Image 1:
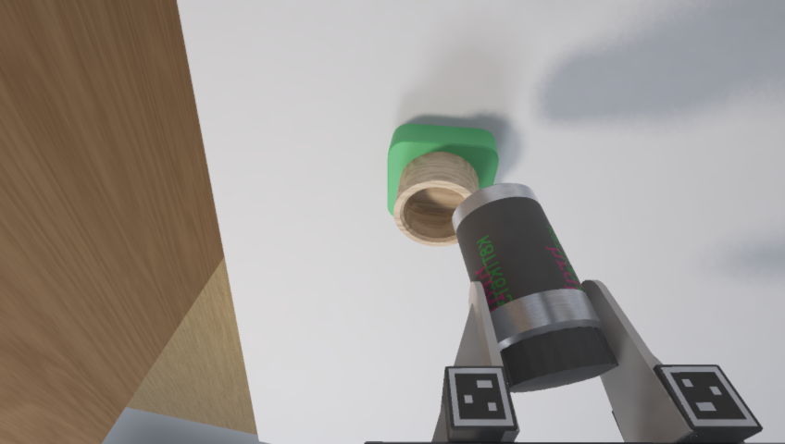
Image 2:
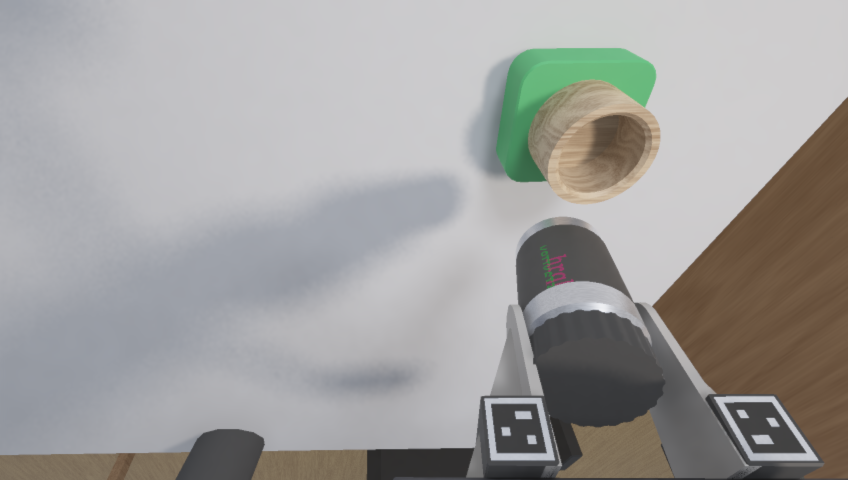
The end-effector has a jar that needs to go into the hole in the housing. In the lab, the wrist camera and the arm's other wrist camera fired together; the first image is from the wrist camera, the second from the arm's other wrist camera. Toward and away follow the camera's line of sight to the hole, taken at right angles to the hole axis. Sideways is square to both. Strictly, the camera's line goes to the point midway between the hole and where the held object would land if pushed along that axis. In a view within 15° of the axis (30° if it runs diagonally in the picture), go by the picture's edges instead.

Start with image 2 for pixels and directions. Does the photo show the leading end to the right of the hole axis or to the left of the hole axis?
left
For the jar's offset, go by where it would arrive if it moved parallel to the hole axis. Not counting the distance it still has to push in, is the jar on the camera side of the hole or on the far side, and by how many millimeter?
On the far side, 9.2 mm.
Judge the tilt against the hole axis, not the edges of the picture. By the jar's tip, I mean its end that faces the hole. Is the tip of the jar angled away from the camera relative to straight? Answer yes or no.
yes
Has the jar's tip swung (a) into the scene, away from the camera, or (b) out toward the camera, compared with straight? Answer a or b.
a
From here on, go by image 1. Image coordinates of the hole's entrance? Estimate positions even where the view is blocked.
(436, 216)
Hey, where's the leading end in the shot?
(492, 208)
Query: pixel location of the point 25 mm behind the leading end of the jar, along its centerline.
(509, 252)
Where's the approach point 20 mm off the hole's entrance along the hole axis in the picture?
(435, 239)
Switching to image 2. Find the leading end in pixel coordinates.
(558, 253)
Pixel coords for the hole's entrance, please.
(603, 158)
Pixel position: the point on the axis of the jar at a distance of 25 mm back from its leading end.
(566, 283)
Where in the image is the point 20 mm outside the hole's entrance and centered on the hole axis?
(623, 181)
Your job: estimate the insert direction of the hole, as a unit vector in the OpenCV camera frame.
[-0.09, -0.65, 0.75]
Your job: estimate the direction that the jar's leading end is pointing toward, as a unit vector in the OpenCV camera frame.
[0.18, -0.48, 0.86]
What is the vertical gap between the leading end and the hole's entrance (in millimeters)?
28.6
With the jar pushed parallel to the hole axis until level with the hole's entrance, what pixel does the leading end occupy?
(538, 216)
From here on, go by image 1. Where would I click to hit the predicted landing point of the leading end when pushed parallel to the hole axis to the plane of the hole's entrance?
(487, 174)
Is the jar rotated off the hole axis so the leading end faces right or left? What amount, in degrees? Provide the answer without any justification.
13.5° left
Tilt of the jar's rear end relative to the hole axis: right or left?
right
